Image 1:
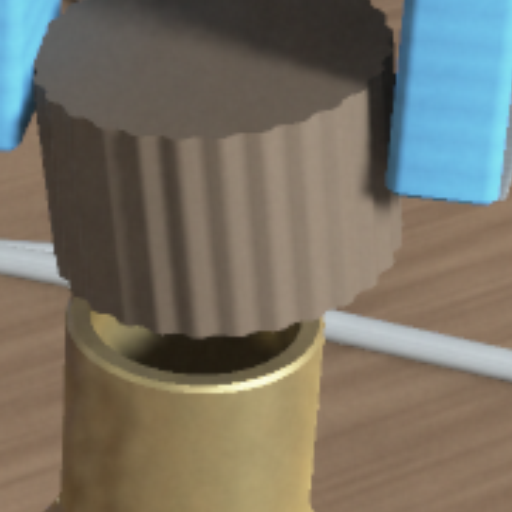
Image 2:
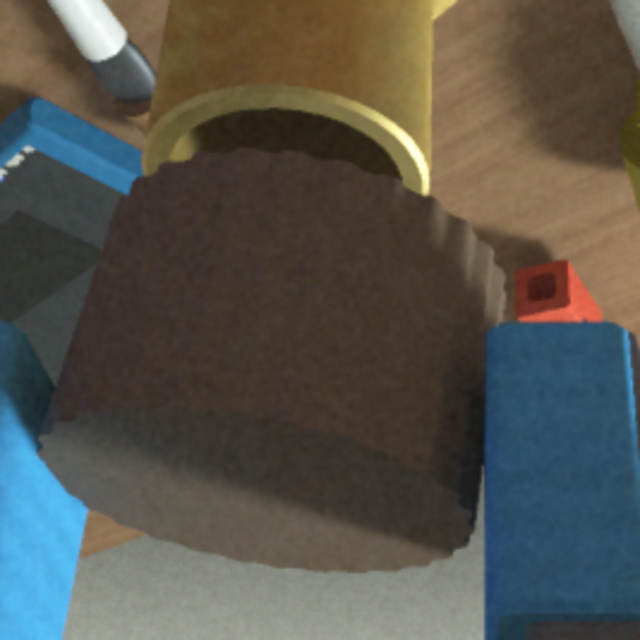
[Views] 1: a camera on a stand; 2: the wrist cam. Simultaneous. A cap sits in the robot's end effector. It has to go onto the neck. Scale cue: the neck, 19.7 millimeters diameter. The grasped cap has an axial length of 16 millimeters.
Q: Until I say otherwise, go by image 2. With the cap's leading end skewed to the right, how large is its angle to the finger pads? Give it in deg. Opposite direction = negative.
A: 7
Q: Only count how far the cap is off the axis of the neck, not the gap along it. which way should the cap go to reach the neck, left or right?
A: left
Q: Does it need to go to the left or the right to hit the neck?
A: left
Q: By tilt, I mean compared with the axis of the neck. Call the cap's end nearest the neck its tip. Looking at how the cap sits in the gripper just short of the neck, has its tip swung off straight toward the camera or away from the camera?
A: Its tip has swung 2° toward the camera.
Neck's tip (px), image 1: (196, 313)
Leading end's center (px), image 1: (229, 238)
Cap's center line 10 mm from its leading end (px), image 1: (219, 122)
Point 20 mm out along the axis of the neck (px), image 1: (209, 84)
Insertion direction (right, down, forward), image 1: [-0.10, 0.84, 0.53]
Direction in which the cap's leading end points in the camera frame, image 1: [0.03, 0.84, 0.54]
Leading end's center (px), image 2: (311, 270)
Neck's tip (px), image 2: (286, 185)
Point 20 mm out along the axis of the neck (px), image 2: (260, 449)
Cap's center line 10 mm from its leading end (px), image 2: (280, 406)
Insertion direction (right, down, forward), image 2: [0.00, -0.86, 0.51]
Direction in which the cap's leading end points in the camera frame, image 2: [0.12, -0.86, 0.49]
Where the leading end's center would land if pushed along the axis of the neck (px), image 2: (317, 185)
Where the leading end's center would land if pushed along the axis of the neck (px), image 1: (224, 316)
